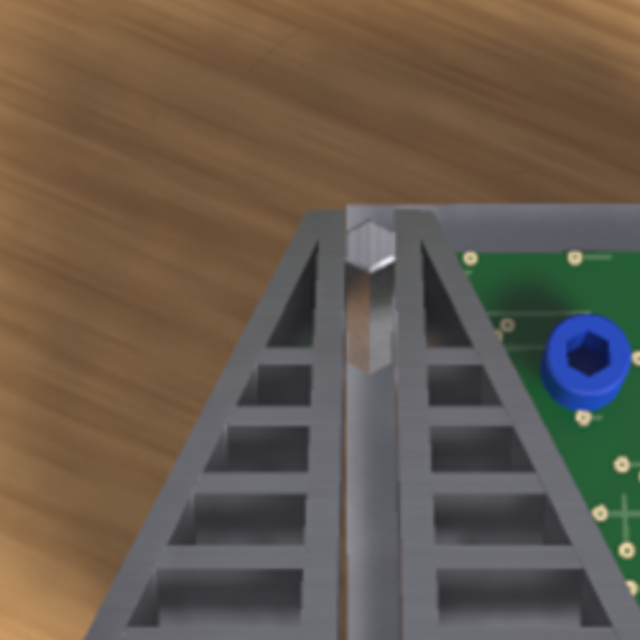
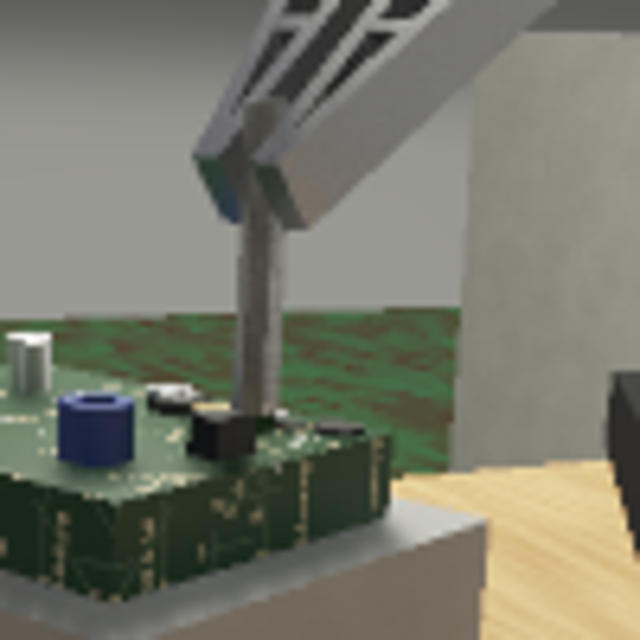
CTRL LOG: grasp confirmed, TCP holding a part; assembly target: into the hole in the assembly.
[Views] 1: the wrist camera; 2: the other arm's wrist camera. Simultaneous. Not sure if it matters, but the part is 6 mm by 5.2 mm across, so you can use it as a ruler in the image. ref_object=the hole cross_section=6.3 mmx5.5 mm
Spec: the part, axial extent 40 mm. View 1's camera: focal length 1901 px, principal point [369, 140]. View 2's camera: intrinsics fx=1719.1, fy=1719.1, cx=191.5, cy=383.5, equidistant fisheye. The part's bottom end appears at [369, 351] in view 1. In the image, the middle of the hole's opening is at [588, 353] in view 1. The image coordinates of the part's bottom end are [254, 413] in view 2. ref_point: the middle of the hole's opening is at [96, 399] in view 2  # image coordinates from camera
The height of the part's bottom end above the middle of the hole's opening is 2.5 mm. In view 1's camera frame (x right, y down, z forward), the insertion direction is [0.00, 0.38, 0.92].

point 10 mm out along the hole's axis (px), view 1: [597, 330]
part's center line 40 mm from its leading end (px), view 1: [369, 246]
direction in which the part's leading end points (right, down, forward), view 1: [0.00, 0.38, 0.92]
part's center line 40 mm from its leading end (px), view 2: [268, 103]
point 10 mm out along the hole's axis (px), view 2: [98, 329]
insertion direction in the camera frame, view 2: [-0.04, 0.98, 0.18]
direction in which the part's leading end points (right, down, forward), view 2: [-0.04, 0.98, 0.18]
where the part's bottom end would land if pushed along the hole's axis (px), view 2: [253, 432]
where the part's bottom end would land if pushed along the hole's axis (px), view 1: [369, 357]

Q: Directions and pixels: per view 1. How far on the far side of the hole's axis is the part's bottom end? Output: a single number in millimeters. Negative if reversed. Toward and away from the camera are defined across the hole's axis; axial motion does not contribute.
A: -6

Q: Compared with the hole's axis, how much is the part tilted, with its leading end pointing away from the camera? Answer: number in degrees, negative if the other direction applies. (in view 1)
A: 0

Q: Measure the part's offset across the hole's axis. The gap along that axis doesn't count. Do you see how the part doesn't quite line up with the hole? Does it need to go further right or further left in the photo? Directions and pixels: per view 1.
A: It needs to go further right.

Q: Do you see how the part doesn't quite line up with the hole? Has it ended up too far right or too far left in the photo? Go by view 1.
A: It's ended up too far left.
